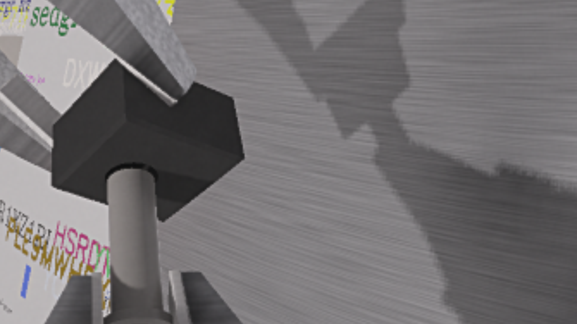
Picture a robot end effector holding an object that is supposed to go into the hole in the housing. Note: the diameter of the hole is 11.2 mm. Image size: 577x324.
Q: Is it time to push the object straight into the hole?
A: Yes. It's lined up and straight, so guide it straight in.

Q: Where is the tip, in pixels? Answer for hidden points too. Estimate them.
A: (131, 181)

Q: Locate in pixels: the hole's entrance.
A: (131, 177)

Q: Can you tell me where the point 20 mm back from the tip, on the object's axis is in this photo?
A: (135, 266)

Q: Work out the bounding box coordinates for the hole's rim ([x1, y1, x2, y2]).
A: [104, 162, 158, 192]

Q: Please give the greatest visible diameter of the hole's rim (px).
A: 53

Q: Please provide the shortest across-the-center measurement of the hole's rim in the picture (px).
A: 30

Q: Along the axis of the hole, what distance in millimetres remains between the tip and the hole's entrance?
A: 0.9 mm

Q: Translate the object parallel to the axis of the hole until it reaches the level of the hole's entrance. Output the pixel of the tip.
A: (130, 178)

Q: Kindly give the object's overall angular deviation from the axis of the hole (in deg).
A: 0
